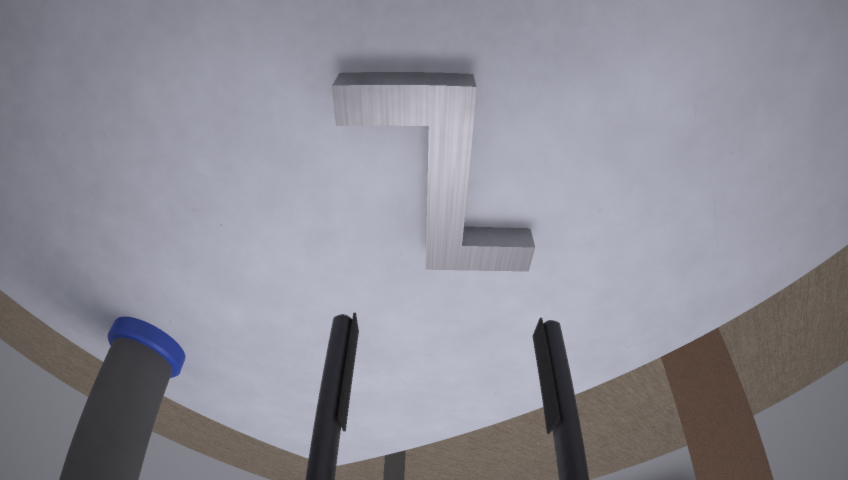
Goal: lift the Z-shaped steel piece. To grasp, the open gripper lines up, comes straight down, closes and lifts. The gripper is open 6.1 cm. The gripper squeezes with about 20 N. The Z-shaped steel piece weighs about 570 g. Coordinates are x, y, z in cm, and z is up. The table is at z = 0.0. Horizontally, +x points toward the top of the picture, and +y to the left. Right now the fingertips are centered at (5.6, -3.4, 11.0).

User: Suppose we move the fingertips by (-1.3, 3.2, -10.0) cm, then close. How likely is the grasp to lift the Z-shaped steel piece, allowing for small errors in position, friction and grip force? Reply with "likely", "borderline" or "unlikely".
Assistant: unlikely

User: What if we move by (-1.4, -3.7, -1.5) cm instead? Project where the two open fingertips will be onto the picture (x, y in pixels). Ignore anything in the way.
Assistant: (463, 314) and (609, 314)

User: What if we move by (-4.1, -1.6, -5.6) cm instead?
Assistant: (413, 281) and (532, 284)
